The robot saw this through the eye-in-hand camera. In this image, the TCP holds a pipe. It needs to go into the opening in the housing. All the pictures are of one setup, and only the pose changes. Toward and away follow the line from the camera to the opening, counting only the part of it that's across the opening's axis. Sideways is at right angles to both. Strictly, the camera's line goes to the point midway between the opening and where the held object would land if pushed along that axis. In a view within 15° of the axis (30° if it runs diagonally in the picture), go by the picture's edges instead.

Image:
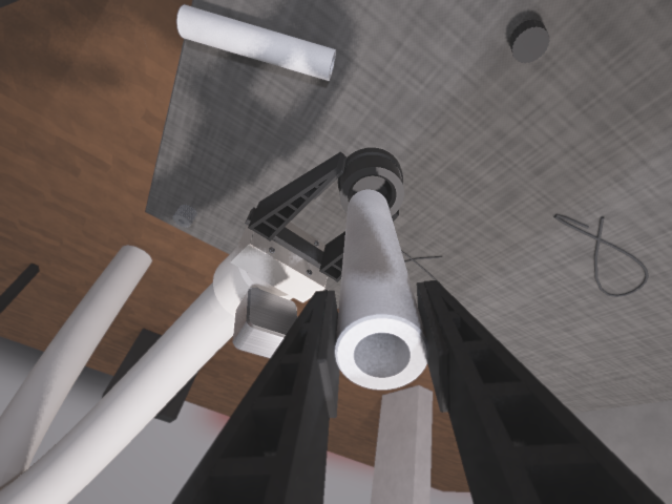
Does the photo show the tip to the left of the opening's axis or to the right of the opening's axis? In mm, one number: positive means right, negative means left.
-3.1
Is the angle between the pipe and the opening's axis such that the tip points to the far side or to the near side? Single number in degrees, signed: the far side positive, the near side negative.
+16.3
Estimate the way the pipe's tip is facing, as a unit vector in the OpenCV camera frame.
[0.06, -0.40, 0.92]

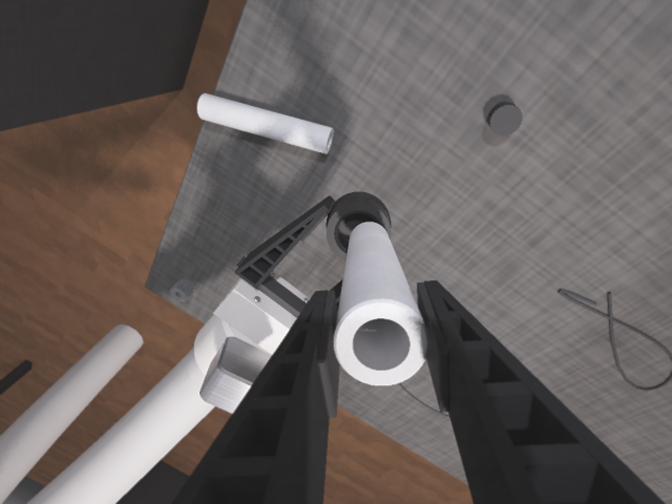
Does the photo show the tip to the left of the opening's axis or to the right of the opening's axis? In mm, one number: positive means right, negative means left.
+6.0
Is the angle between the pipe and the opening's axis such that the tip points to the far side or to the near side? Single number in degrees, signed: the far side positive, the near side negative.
+8.4
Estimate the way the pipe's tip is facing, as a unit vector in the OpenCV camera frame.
[0.07, -0.23, 0.97]

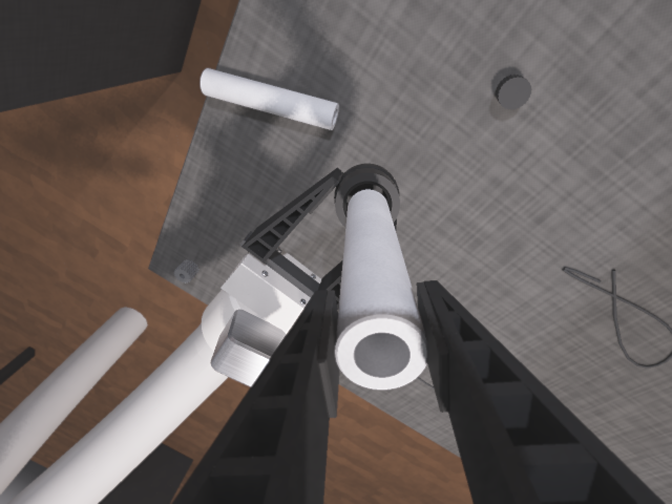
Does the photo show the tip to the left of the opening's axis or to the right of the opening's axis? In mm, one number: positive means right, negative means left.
0.0
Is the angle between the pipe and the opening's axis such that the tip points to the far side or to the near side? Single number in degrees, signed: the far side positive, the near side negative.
0.0
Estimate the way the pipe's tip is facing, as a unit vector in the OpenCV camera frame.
[0.06, -0.40, 0.92]

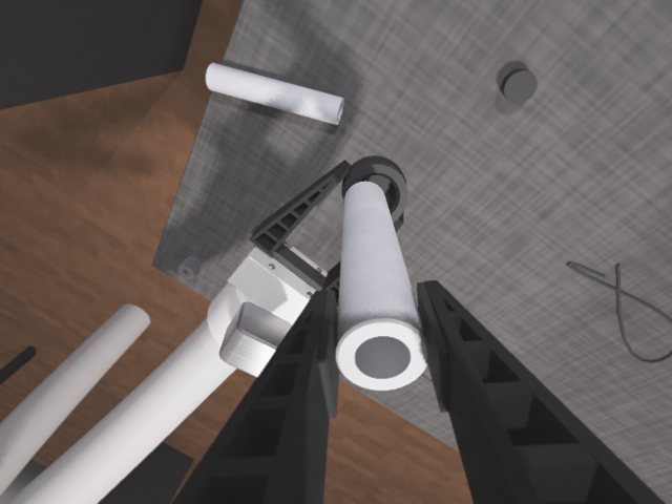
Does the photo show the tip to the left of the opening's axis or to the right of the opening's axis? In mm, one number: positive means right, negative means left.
-6.3
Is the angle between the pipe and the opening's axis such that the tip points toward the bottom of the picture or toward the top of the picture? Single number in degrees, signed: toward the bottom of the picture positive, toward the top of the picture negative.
-2.5
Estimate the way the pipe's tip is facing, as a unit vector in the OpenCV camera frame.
[0.04, -0.44, 0.90]

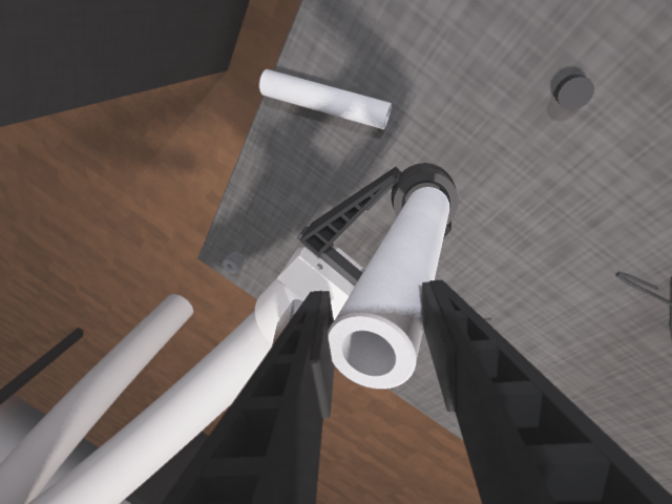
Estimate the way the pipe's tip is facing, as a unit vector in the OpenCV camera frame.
[0.34, -0.40, 0.85]

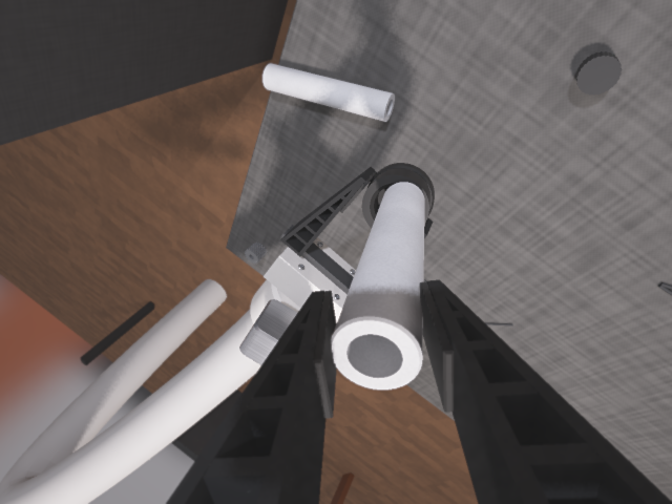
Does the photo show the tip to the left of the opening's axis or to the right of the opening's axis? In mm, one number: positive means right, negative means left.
+3.1
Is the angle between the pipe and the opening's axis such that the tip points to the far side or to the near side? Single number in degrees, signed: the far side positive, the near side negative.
+2.3
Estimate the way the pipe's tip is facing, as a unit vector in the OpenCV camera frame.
[0.23, -0.43, 0.87]

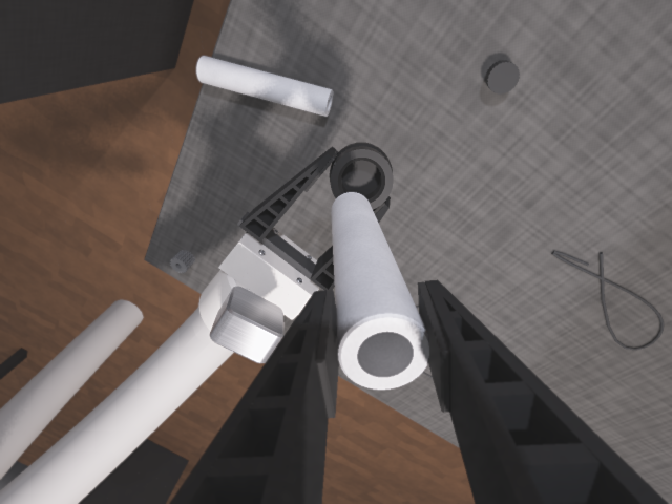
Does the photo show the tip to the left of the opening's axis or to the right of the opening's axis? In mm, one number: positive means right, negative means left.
-6.0
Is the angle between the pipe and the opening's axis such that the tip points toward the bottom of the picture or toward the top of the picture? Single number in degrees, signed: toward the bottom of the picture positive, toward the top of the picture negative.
+0.6
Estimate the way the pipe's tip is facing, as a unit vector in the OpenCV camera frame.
[-0.03, -0.39, 0.92]
